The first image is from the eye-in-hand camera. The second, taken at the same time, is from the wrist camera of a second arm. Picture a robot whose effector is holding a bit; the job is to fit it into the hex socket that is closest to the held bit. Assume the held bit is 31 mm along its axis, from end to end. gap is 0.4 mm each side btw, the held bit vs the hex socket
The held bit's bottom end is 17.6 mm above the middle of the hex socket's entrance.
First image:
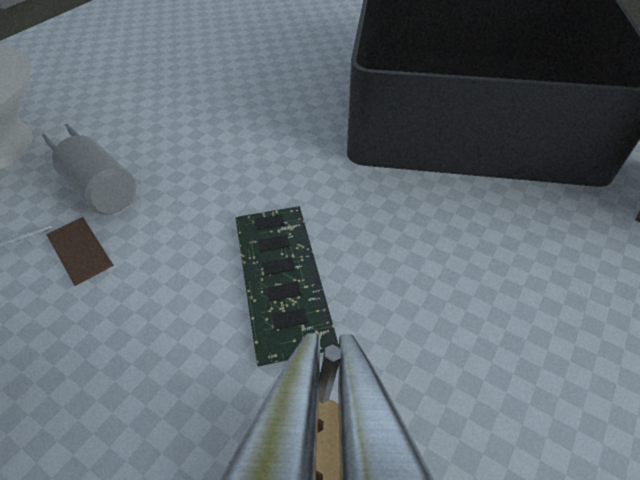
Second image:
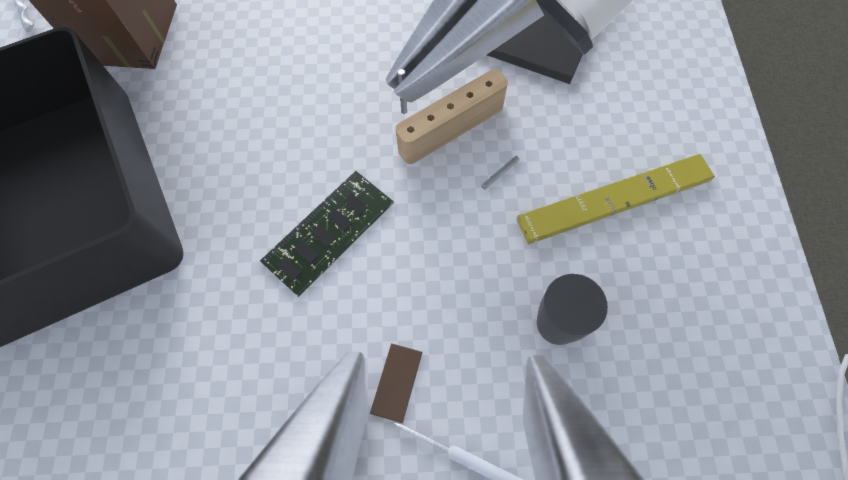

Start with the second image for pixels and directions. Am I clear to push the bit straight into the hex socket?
Not yet. Swing the bit's tail end 6° toward the camera, pivoting on its leading end. Shift the bit 3 mm right. Then slide it straight in.

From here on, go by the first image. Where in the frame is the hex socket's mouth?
[316, 425]

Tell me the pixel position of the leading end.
[322, 396]

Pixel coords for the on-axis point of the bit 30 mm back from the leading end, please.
[332, 354]

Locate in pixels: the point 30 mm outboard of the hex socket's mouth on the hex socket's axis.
[314, 386]

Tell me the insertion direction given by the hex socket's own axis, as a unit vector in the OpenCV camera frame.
[0.01, 0.64, 0.77]

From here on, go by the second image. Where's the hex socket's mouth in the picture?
[410, 129]

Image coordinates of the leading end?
[404, 111]

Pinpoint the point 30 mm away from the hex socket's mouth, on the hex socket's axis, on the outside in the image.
[408, 98]

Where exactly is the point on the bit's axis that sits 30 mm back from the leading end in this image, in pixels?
[401, 73]

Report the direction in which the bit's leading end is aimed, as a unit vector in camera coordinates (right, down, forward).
[0.00, 0.47, 0.88]

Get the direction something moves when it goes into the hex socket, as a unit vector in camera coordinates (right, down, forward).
[0.00, 0.38, 0.93]

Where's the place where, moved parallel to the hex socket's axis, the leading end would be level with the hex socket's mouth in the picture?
[405, 129]

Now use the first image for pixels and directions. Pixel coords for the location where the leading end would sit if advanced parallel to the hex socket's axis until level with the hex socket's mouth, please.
[322, 417]
